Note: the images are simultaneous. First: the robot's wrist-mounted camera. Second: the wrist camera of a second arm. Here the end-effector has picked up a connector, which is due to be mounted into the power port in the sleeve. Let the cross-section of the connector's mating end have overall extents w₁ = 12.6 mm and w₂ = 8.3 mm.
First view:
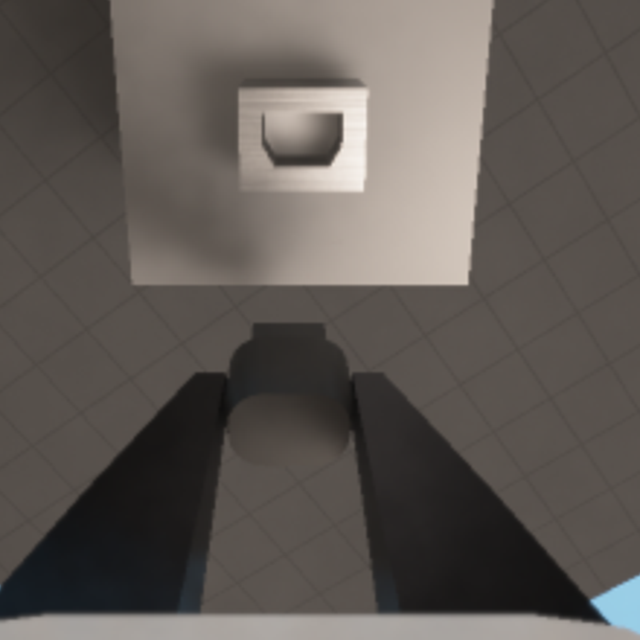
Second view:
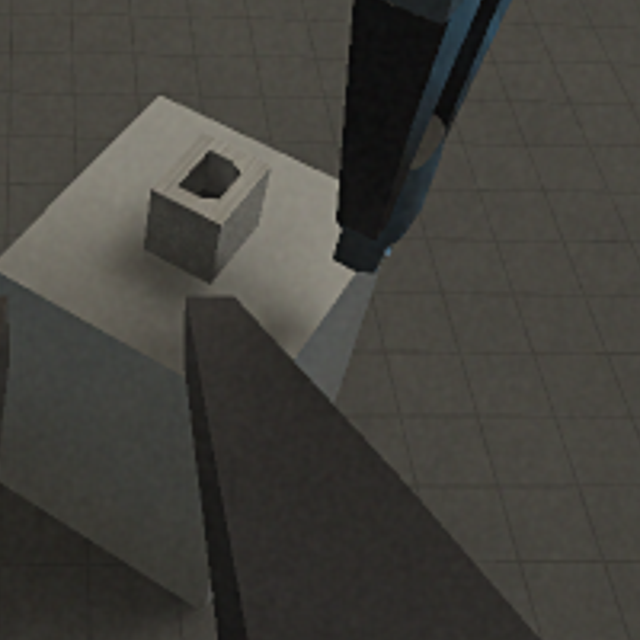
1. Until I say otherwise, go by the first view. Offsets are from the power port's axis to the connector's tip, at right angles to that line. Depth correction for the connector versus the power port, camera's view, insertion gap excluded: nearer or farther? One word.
nearer
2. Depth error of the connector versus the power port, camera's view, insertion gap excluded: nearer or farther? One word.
farther
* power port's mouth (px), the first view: (302, 140)
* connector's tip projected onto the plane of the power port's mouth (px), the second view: (361, 260)
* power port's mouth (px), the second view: (211, 177)
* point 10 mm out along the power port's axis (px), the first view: (303, 150)
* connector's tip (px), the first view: (288, 343)
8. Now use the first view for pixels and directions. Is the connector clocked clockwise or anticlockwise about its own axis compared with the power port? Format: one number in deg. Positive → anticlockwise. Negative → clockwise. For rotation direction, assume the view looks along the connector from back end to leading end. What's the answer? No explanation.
0
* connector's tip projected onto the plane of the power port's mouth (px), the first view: (288, 337)
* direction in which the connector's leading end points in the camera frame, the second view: [-0.06, 0.68, 0.73]
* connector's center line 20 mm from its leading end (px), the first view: (288, 396)
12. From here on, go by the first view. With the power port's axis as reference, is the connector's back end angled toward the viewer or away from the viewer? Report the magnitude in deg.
away, 1°
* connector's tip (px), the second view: (365, 250)
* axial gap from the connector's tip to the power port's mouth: 3.0 mm
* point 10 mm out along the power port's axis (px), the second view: (218, 141)
